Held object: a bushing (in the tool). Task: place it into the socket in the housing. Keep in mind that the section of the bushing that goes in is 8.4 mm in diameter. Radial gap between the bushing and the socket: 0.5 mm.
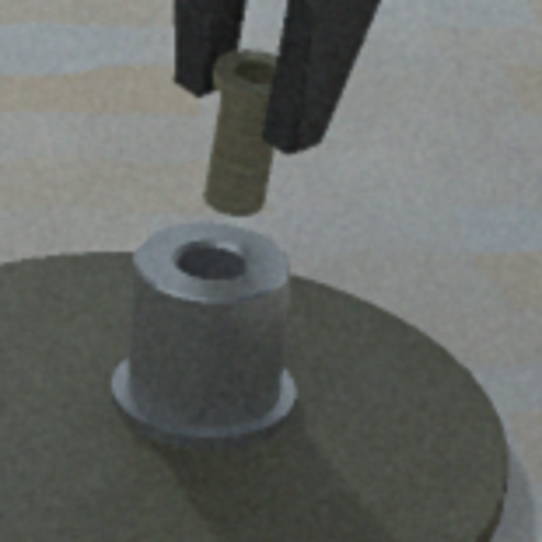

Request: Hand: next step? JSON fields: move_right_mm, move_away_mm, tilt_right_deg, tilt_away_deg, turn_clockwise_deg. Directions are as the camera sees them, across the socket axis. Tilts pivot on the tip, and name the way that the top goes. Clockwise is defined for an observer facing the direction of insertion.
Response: {"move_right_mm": -2.3, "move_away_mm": -9.6, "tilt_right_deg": -5, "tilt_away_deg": 4, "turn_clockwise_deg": 0}
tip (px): (233, 199)
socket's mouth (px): (212, 260)
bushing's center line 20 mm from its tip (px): (256, 74)
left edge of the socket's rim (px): (177, 257)
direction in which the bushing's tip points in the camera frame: [-0.15, 0.80, 0.59]
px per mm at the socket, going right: 7.4
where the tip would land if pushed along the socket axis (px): (231, 226)
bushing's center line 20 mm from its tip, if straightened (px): (243, 68)
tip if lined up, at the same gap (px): (214, 232)
